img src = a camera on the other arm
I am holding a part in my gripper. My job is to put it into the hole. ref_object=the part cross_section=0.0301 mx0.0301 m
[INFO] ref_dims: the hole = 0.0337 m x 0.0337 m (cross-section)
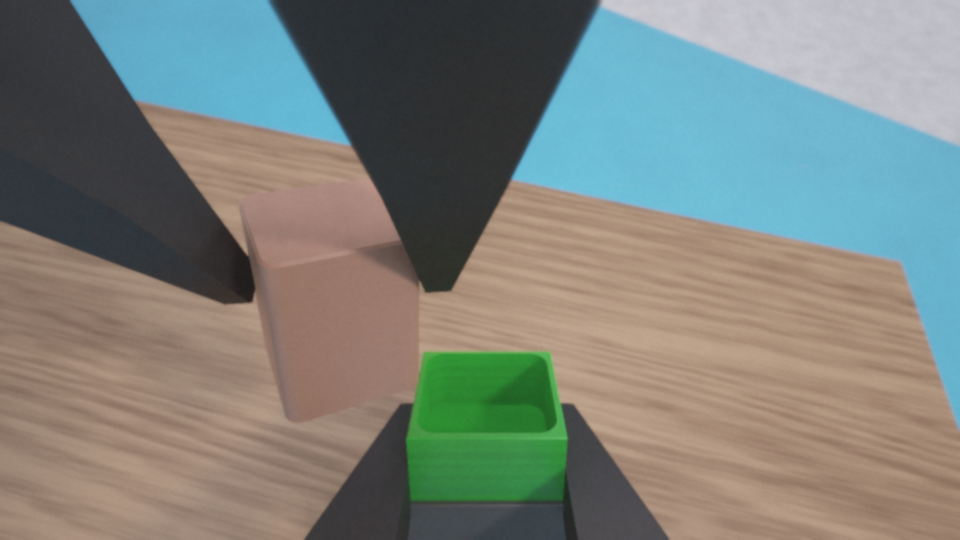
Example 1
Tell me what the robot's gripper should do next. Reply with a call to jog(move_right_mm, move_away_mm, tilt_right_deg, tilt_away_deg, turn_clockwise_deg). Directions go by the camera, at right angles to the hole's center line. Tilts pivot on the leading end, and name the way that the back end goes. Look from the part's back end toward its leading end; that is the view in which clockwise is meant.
jog(35.7, 1.4, -3, 10, 28)

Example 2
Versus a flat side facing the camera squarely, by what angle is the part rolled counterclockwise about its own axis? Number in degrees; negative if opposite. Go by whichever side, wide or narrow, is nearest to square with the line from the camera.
12

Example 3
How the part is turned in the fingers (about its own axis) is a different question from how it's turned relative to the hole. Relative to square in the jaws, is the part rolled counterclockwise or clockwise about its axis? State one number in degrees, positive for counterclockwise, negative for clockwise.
28

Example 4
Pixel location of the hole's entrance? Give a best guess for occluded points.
(486, 389)

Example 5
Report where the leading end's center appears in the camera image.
(340, 363)

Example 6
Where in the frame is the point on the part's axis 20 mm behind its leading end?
(334, 295)

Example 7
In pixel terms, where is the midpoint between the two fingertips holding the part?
(340, 282)

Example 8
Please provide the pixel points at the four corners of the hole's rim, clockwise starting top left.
(428, 353), (545, 353), (559, 433), (414, 433)

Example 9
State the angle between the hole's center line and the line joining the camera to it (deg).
54 deg

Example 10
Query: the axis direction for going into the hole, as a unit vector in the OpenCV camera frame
[0.00, 0.92, 0.40]

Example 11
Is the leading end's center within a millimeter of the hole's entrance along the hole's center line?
No

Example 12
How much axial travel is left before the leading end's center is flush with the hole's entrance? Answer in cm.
1.2 cm

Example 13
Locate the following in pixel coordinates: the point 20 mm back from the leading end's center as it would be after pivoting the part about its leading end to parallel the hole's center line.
(331, 288)

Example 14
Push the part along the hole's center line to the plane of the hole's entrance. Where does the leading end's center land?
(345, 405)
